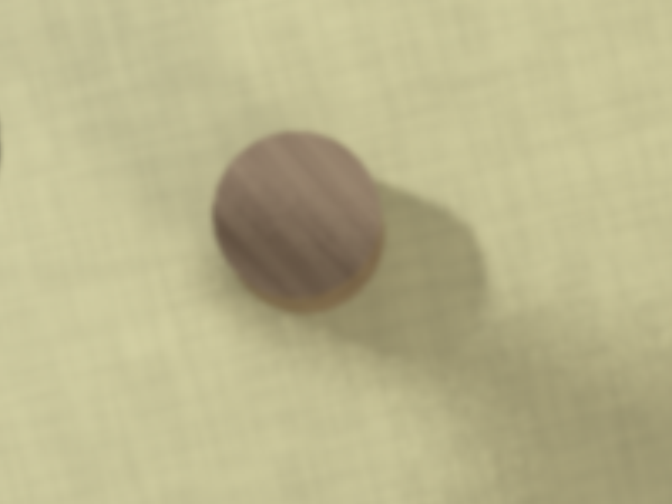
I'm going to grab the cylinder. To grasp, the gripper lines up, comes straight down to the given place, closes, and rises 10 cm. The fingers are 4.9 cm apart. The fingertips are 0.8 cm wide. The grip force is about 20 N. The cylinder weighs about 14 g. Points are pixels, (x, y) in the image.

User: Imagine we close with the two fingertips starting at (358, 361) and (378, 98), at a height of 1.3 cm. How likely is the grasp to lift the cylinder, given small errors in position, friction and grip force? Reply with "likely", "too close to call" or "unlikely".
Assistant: too close to call
